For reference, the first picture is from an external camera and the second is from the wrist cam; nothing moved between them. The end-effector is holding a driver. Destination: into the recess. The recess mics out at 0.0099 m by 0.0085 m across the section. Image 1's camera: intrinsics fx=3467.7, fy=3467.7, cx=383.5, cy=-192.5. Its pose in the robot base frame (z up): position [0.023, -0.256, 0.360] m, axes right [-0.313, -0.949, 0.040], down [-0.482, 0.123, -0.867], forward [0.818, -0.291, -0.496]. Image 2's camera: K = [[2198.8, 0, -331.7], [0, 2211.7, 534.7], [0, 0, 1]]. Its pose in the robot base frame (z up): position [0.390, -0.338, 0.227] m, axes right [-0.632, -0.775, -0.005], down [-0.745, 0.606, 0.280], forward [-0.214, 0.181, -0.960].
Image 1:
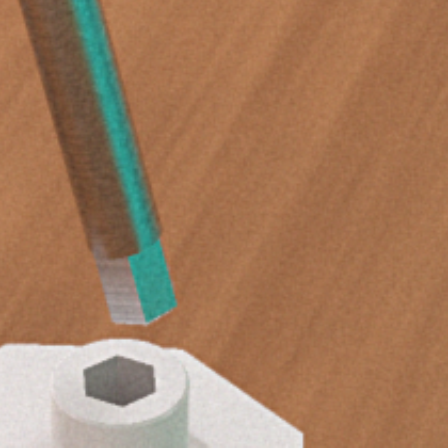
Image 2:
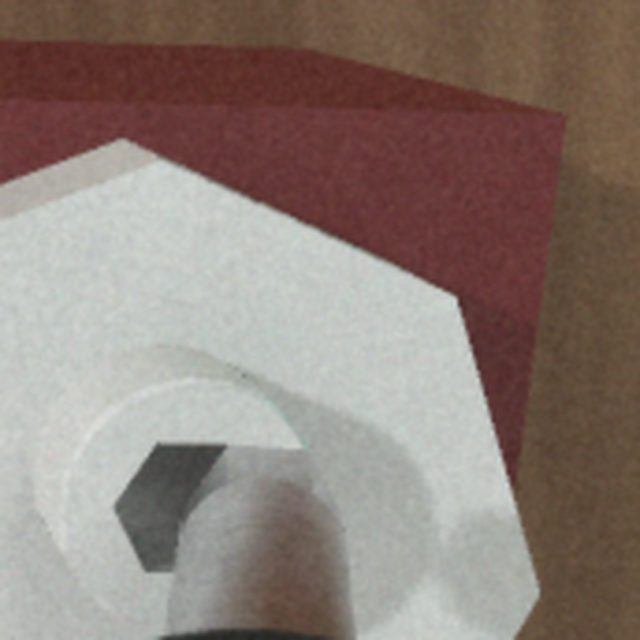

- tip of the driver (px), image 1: (144, 307)
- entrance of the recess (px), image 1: (119, 380)
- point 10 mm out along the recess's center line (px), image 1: (119, 314)
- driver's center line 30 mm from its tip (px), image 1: (85, 92)
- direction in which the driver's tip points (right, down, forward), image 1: [0.20, 0.89, 0.41]
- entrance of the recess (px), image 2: (189, 509)
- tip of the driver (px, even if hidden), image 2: (263, 510)
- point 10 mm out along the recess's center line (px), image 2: (227, 554)
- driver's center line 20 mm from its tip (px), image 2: (259, 614)
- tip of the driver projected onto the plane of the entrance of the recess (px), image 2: (224, 468)
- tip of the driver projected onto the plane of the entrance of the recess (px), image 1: (144, 372)

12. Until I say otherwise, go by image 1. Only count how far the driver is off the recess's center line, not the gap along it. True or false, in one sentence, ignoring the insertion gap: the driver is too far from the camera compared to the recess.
True, it is too far from the camera.

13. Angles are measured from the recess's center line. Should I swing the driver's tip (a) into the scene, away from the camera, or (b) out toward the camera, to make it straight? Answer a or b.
a

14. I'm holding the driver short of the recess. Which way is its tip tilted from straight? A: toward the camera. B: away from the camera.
A

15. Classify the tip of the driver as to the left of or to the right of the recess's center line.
right

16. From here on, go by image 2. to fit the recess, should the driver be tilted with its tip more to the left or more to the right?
left

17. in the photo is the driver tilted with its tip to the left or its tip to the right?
right
